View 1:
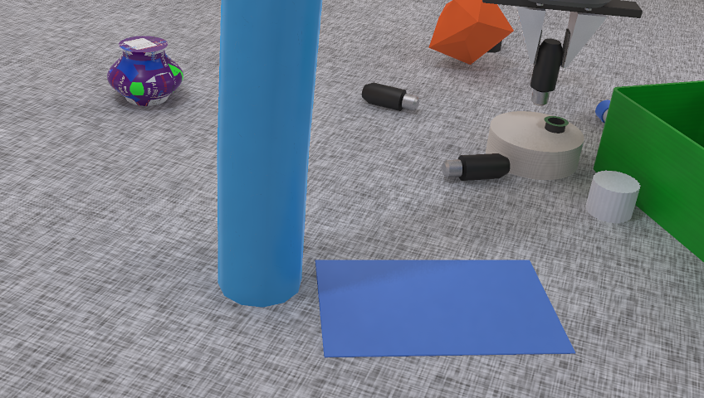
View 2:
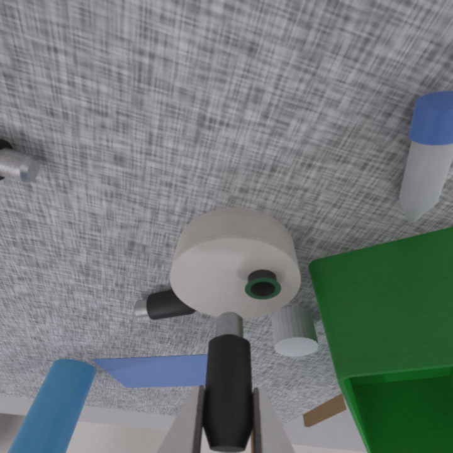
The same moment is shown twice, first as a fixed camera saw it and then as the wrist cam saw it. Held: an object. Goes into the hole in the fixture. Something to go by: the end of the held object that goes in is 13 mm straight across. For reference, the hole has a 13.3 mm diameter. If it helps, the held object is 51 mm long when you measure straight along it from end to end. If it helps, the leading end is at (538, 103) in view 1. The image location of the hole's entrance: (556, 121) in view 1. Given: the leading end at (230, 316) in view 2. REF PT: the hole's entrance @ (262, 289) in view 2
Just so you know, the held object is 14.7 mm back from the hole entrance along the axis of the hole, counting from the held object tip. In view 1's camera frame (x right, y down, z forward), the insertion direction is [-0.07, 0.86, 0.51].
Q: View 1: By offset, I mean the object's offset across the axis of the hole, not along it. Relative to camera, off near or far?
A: Near
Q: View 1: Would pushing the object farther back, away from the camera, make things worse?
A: No
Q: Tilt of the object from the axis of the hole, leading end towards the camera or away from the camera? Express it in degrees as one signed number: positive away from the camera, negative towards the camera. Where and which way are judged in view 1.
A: 0
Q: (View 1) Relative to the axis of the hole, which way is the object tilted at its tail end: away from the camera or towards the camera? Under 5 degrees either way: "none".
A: none
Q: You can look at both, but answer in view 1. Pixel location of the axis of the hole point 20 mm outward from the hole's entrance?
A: (561, 97)
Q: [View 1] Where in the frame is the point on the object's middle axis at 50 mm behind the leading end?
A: (552, 42)
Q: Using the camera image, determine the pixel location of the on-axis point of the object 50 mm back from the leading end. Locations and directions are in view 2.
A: (227, 447)
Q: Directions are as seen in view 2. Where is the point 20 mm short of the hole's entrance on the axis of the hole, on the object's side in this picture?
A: (265, 324)
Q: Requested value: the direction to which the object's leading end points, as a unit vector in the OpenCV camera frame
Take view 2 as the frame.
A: [0.03, -0.66, 0.75]
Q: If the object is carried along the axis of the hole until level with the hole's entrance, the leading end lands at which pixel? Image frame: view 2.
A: (230, 291)
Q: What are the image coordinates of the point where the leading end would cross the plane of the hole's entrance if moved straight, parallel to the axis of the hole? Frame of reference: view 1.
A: (535, 120)
